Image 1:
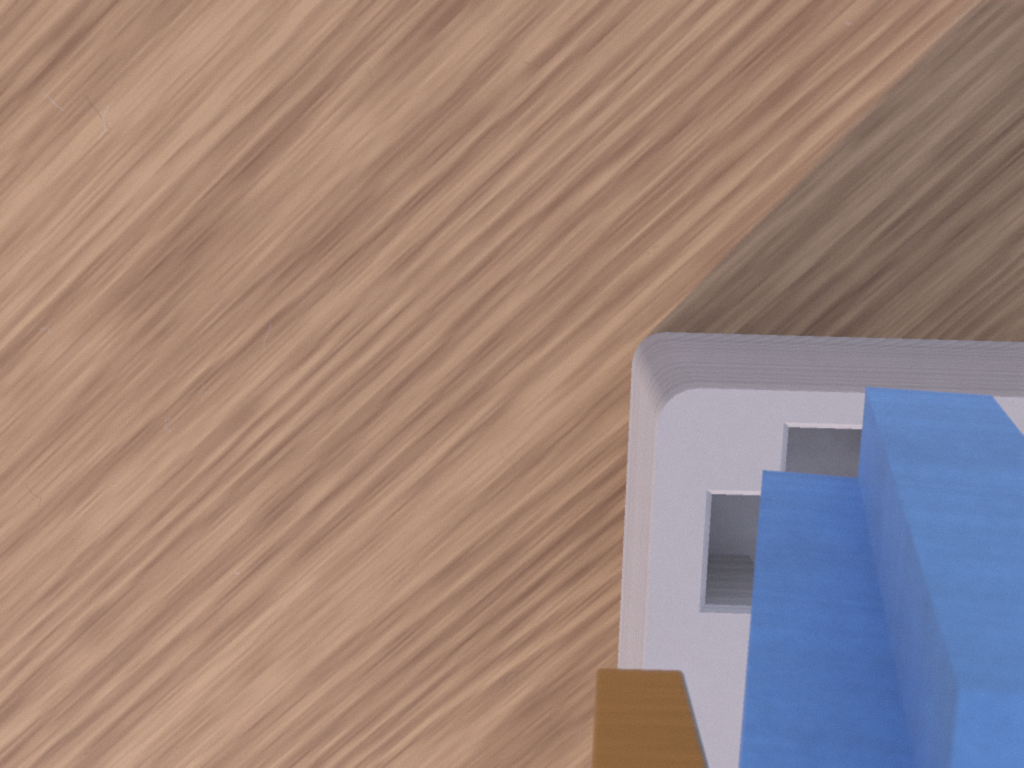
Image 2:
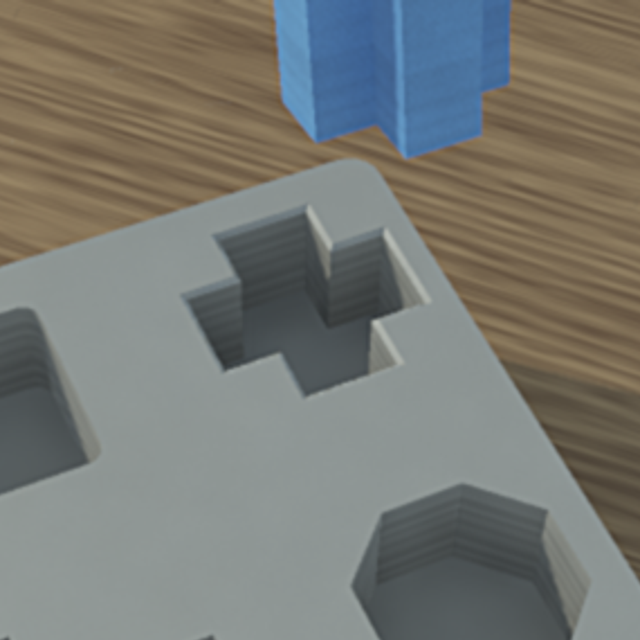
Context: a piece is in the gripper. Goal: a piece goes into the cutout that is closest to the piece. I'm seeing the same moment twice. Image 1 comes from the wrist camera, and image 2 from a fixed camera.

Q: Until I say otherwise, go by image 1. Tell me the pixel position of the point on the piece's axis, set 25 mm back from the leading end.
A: [936, 615]
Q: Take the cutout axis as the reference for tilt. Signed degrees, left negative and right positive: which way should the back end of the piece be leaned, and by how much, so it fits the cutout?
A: +12°
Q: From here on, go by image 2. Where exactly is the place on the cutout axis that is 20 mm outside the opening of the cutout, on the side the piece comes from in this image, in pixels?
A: [307, 228]
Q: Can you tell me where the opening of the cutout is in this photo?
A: [306, 298]
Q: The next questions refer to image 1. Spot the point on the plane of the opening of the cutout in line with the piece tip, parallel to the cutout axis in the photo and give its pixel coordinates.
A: [828, 445]
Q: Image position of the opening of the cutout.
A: [839, 555]
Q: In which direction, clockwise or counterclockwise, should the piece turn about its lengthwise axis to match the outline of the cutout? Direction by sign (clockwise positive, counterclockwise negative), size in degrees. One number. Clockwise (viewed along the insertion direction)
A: 0
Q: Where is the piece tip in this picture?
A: [913, 539]
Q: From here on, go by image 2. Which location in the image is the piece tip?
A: [396, 93]
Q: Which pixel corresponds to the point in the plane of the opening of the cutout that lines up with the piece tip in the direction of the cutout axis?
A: [384, 257]
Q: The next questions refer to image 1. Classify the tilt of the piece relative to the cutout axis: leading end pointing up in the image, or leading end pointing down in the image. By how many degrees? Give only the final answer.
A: 1 deg down
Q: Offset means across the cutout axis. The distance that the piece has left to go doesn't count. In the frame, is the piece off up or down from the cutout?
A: up
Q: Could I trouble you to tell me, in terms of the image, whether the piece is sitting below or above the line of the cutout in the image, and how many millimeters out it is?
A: Above, 18.8 mm
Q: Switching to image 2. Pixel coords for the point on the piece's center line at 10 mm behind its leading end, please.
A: [394, 43]
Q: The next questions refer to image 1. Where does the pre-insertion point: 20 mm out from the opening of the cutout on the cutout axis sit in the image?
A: [872, 603]
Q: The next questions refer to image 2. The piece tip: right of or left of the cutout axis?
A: right
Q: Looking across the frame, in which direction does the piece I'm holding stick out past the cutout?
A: To the right.
